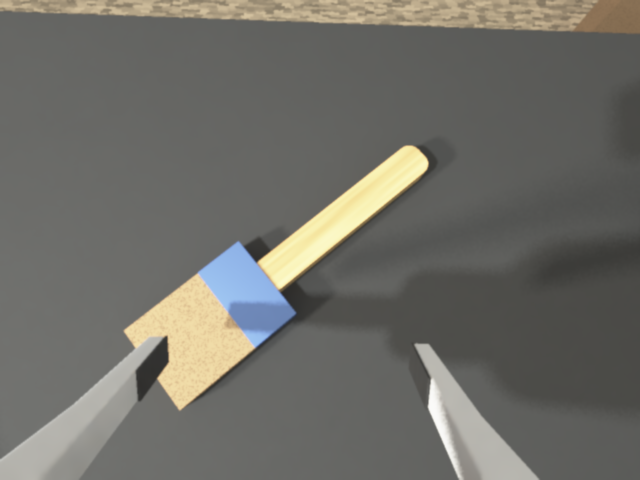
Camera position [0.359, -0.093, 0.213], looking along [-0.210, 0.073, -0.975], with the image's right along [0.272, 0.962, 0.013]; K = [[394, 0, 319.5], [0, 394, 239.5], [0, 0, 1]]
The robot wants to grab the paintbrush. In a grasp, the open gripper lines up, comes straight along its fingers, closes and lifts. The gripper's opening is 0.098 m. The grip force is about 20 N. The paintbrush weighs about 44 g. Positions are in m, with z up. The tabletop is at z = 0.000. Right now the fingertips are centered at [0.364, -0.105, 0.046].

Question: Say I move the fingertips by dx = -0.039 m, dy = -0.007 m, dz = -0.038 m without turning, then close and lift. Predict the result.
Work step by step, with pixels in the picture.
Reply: Open fingertips: [168, 275] and [356, 280]
Their height above the table: 0.008 m
Way in: clear.
The fingers overlap it by 0.008 m from their tips.
Width at the pads: 0.058 m
Once gripped, the pads press on it about 15° from head-on.
Weight: about 44 g
Center of mass: [267, 278]
The pads can hold that.
Answer: It's held firmly, and lifts cleanly.
